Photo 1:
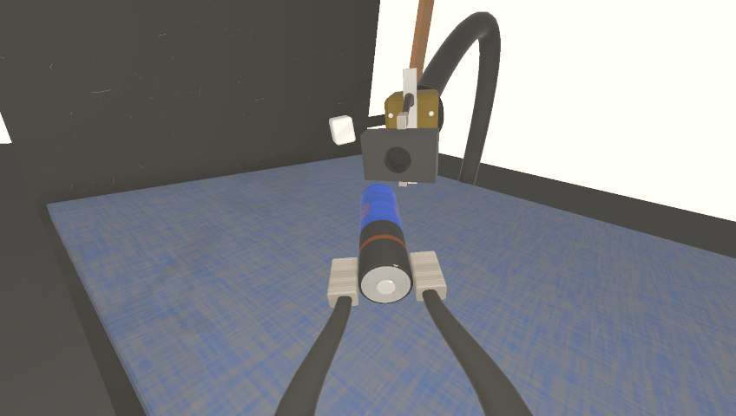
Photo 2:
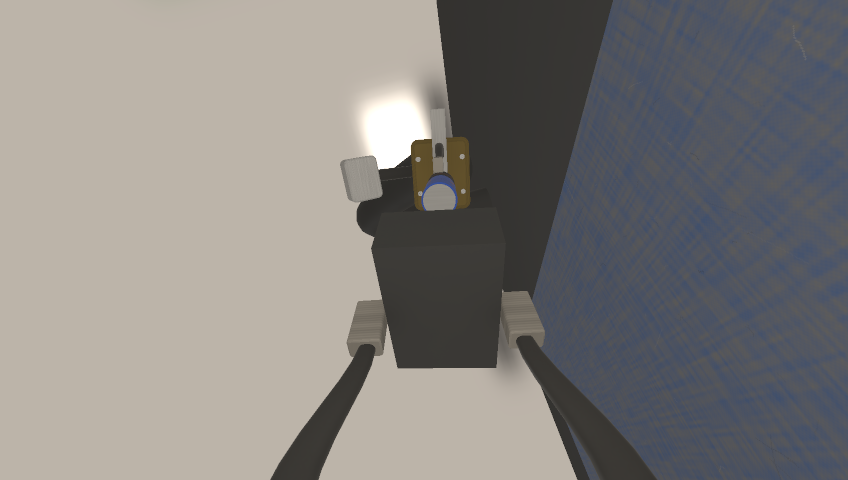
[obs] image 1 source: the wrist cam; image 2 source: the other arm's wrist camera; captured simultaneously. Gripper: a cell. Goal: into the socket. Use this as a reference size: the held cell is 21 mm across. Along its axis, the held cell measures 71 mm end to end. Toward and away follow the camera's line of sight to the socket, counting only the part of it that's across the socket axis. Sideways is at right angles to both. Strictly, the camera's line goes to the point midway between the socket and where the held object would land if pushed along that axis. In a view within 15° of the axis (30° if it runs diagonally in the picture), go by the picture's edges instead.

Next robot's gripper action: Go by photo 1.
Swing the cell's tail end 16° to the left and 10° away from the viewer, pivoting on its tip. Move the cell 2.0 mm to the left and 3.8 mm away from the viewer. Then push it straight in.
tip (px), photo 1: [378, 199]
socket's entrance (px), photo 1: [397, 160]
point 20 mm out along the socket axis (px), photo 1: [391, 170]
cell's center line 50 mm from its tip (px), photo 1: [382, 252]
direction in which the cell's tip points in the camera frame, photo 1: [-0.01, -0.50, 0.87]
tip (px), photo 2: [439, 200]
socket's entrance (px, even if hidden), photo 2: [443, 274]
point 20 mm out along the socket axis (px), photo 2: [443, 244]
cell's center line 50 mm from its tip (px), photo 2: [440, 188]
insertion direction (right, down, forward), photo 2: [-0.05, 0.58, -0.82]
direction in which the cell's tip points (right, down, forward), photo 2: [-0.07, 0.29, -0.95]
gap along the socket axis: 68.7 mm
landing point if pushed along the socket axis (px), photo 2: [438, 281]
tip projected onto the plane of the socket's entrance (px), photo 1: [401, 157]
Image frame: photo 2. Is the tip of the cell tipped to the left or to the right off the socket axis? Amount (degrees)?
left, 1°
